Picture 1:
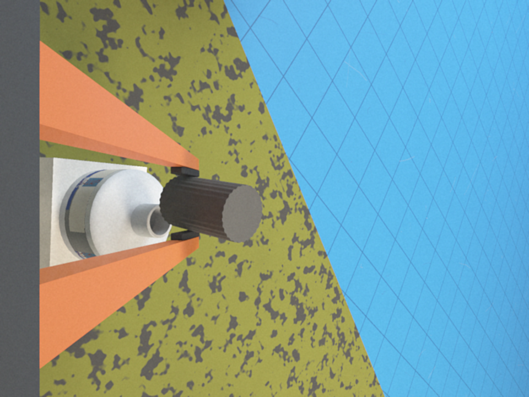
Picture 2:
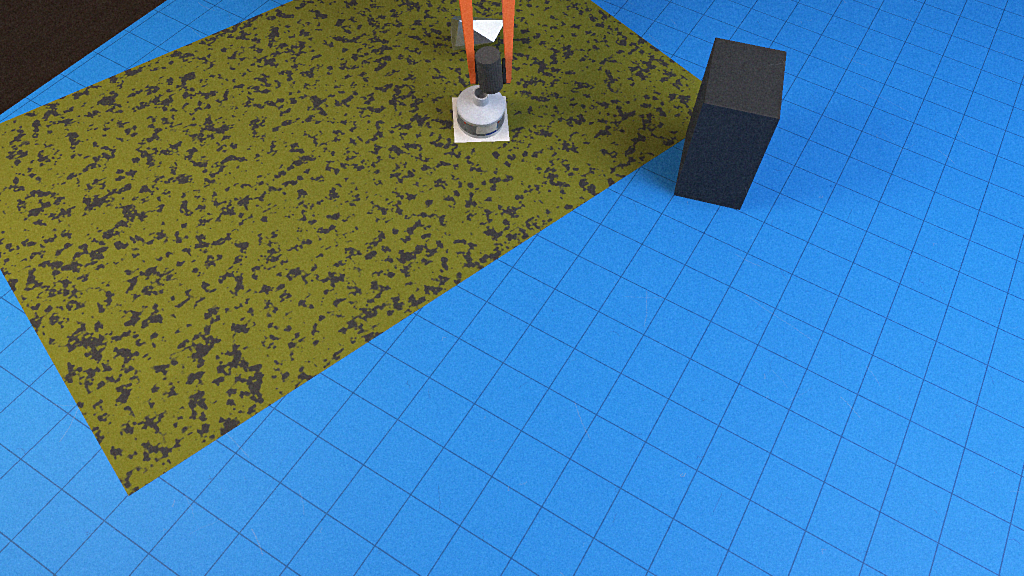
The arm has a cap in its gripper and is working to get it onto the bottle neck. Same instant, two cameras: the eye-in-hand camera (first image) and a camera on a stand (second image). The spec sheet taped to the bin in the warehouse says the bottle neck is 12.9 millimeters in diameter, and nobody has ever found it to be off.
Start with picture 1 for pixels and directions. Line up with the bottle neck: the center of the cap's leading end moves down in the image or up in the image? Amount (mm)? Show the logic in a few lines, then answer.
Leading end at (180, 201), bottle neck at (160, 221)
Gap along the axis ≈ 9.7 mm
Pushed straight on, it lands at (161, 200)
Its miss has a component of 21.0 px up in the image
Scale that way ≈ 2.64 px/mm
Offset = 21.0 / 2.64 = 8.0 mm
So: Down, 8.0 mm
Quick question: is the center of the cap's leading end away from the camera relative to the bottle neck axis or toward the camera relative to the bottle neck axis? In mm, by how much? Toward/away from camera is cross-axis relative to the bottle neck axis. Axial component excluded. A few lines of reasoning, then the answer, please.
Picture 1: leading end at (180, 201), bottle neck at (160, 221)
Picture 2: leading end at (491, 85), bottle neck at (481, 92)
Let g be the gap along the axis, d the offset away from picture 1's camera, and s the offset downward in picture 1
s ≈ -7.9 mm
In picture 1 it looks 6.4 mm out along the axis: 0.68 g + 0.73 d + 0.02 s = 6.4
In picture 2 it looks 6.1 mm out along the axis: 0.61 g - 0.79 d - 0.03 s = 6.1
Solving: g = 9.6 mm, d = 0.0 mm
So: 0.0 mm
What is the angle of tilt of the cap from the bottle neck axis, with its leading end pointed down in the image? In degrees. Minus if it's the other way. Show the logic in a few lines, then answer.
Leading end at (180, 201)
30 mm back along its center line: (239, 213)
If it were straight, that would be at (246, 203)
The difference has a component of 10.2 px down in the image
At about 3.06 px/mm, that's 10.2 / 3.06 = 3.3 mm
Its back end leans asin(3.3 / 30) = 6° that way, so its leading end points up in the image
So: -6
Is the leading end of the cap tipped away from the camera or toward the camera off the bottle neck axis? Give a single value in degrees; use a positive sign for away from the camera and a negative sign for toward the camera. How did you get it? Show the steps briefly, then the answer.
Leading end at (180, 201)
30 mm back along its center line: (239, 213)
If it were straight, that would be at (246, 203)
The difference has a component of 5.6 px toward the camera
At about 1.83 px/mm, that's 5.6 / 1.83 = 3.1 mm
Its back end leans asin(3.1 / 30) = 6° that way, so its leading end points away from the camera
So: 6
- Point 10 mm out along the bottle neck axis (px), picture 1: (179, 222)
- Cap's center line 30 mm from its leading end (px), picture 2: (487, 56)
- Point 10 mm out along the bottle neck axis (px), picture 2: (481, 84)
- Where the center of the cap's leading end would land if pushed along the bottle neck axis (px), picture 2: (491, 93)
